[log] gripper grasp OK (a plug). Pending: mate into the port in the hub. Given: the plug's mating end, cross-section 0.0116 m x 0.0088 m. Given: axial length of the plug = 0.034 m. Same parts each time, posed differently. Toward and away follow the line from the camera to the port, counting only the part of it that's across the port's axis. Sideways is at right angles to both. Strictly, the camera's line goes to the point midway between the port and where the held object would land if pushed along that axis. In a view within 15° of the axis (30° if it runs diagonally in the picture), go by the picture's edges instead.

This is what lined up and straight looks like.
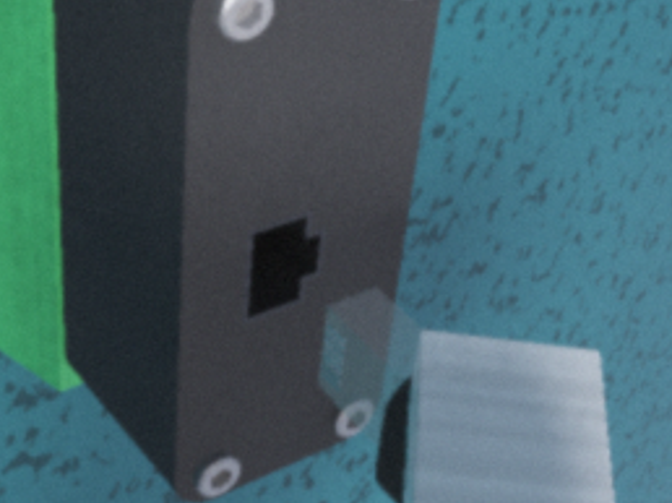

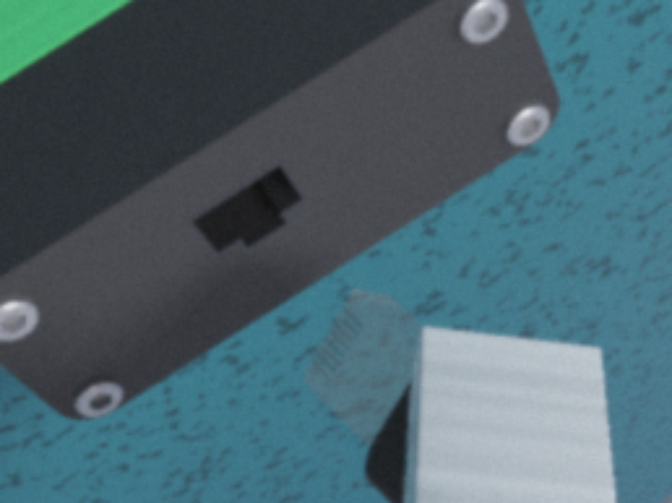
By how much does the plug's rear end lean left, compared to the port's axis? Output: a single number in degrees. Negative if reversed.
-12
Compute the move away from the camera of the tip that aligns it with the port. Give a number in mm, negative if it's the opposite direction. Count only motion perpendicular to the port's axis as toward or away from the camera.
+2.5
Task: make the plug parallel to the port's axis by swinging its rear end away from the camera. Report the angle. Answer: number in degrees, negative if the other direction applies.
+1
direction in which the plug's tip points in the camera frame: [-0.63, -0.58, 0.52]

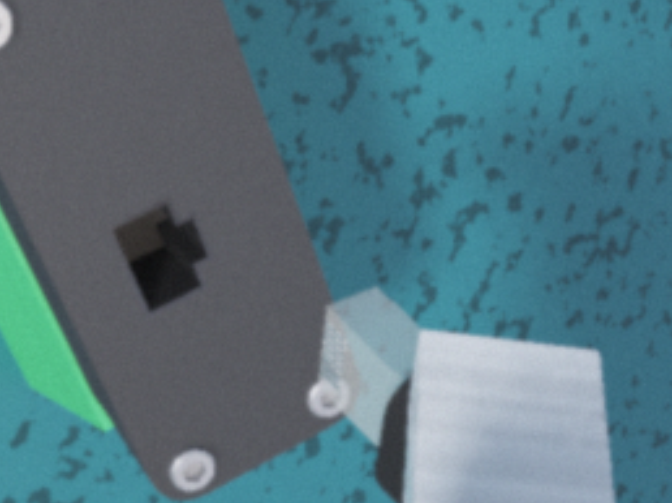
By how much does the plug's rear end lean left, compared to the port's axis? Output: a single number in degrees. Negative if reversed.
-12
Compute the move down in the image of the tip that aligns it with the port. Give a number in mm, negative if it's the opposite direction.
+0.8
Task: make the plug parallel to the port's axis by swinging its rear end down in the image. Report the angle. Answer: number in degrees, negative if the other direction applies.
-16
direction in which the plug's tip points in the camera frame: [-0.63, -0.58, 0.52]
